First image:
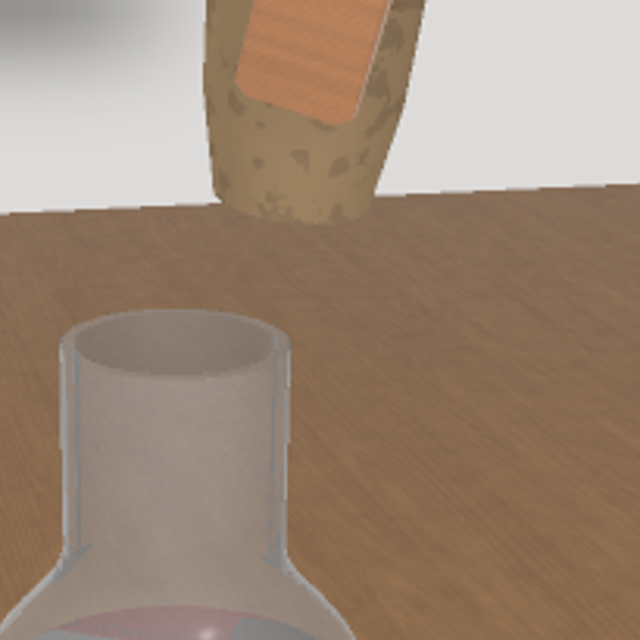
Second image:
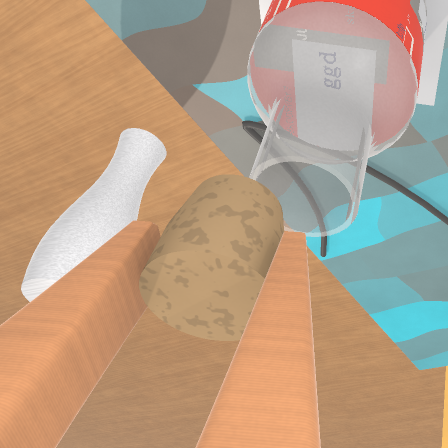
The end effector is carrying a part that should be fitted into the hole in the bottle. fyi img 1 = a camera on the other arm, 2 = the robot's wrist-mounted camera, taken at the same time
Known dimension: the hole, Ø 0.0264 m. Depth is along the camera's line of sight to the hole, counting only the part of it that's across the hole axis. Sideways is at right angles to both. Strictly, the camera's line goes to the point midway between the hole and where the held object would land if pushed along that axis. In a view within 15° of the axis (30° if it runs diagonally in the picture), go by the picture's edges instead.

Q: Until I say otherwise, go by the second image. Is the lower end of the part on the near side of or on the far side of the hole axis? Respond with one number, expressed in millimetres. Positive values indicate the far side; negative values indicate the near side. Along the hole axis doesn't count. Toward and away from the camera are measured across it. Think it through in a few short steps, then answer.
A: The second image: leading end at (238, 210), hole at (303, 199)
The first image: leading end at (291, 197), hole at (175, 341)
Let g be the gap along the axis, d the offset away from the second image's camera, and s the offset to the right in the second image
s ≈ -14.1 mm
In the second image it looks 6.6 mm out along the axis: 0.73 g + 0.68 d + 0.04 s = 6.6
In the first image it looks 15.0 mm across the axis (right is positive): -0.83 d - 0.56 s = 15.0
Solving: g = 17.8 mm, d = -8.6 mm
Final answer: -8.6

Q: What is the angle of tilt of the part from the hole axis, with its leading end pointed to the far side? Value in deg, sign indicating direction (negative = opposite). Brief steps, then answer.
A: If it were straight, the part would be seen about 50° from end-on
It's seen about 43° from end-on
Its tail end leans 50 - 43 = 7° to the near side, so its leading end points to the far side
Final answer: +7

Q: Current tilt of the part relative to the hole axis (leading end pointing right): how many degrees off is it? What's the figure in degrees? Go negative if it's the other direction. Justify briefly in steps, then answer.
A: Leading end at (238, 210)
20 mm back along its center line: (218, 272)
If it were straight, that would be at (214, 278)
The difference has a component of 3.0 px right
At about 4.95 px/mm, that's 3.0 / 4.95 = 0.6 mm
Its tail end leans asin(0.6 / 20) = 2° that way, so its leading end points left
Final answer: -2

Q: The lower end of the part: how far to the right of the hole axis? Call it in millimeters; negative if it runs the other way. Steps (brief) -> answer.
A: Leading end at (238, 210), hole at (303, 199)
Gap along the axis ≈ 17.7 mm
Pushed straight in, it lands at (256, 159)
Its miss has a component of 56.3 px left
Scale that way ≈ 3.98 px/mm
Offset = 56.3 / 3.98 = 14.1 mm
Final answer: -14.1
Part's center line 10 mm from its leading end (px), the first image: (300, 123)
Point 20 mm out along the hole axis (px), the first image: (176, 190)
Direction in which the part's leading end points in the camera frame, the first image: [-0.11, 0.91, 0.39]
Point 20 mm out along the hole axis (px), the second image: (287, 257)
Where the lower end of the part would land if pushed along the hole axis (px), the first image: (287, 326)
